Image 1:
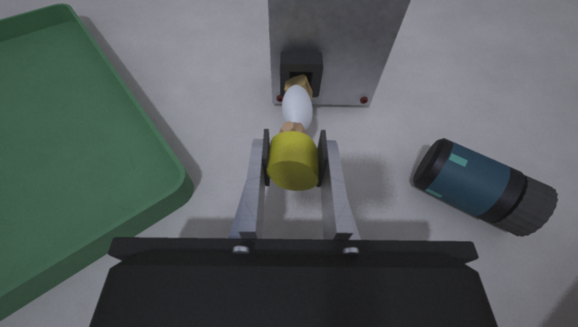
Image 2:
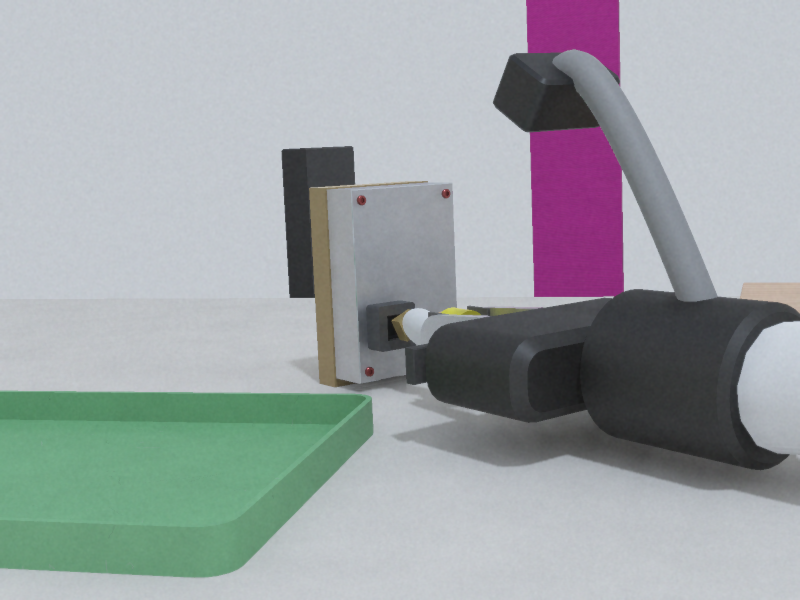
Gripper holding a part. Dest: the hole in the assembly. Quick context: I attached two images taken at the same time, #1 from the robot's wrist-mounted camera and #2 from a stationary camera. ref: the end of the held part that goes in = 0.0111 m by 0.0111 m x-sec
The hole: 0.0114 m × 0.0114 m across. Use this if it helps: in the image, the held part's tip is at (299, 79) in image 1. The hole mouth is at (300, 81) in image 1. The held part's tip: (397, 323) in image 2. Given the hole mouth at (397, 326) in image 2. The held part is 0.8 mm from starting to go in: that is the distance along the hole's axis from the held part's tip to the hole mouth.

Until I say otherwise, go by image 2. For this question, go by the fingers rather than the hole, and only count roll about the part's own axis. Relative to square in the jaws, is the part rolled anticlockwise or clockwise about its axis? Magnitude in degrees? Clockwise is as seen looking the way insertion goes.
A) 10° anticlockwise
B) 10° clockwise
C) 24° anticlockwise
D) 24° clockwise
C

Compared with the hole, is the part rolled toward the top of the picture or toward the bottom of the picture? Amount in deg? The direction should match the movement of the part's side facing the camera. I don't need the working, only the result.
down, 24°

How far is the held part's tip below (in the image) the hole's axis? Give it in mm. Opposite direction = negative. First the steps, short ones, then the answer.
Tip at (397, 323), hole at (397, 326)
Gap along the axis ≈ 0.8 mm
Pushed straight in, it lands at (396, 323)
Its miss has a component of 3.4 px toward the top of the picture
Scale that way ≈ 2.0 px/mm
Offset = 3.4 / 2.0 = 1.7 mm
So: -1.7
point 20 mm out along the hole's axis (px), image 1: (301, 107)
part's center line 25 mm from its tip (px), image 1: (297, 113)
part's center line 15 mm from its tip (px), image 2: (414, 326)
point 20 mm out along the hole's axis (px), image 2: (422, 330)
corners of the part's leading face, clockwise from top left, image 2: (391, 321), (399, 315), (403, 325), (395, 330)
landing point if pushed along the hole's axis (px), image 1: (299, 78)
